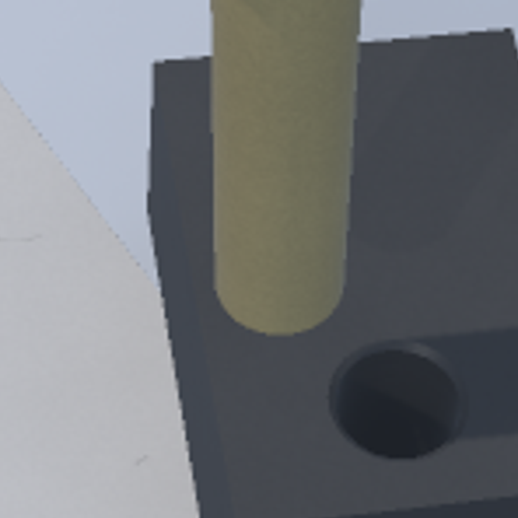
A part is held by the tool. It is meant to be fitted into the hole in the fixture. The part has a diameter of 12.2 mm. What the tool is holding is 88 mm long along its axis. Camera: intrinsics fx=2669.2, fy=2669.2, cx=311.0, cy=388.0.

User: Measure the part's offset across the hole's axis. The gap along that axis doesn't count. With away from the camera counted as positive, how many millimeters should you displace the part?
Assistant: 3.0 mm
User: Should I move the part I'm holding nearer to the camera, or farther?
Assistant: I should move it farther.
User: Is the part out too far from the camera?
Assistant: No
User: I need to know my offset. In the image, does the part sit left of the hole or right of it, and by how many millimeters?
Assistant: Left of it, 13.5 mm
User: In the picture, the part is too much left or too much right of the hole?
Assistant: Too much left
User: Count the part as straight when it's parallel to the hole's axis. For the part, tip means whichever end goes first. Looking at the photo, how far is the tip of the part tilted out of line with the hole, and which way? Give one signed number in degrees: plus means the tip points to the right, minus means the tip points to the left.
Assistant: 3°
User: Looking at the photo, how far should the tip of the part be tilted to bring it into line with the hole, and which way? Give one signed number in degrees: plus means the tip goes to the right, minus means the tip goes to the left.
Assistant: -3°
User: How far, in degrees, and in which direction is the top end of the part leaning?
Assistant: 3° to the left
